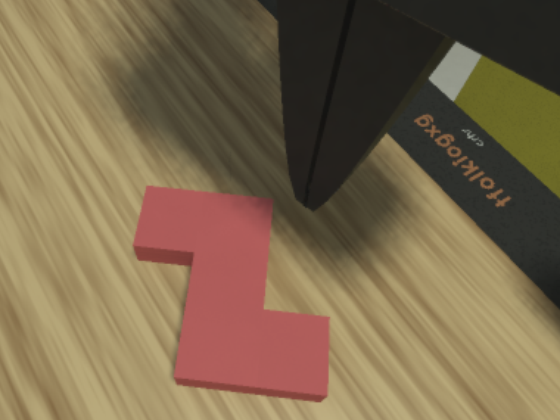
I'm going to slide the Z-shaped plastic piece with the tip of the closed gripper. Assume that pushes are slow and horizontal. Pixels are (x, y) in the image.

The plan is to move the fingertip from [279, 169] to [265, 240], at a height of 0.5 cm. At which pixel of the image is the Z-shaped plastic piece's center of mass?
[227, 286]

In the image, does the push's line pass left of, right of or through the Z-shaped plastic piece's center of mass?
Right of it

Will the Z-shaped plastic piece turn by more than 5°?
Yes.
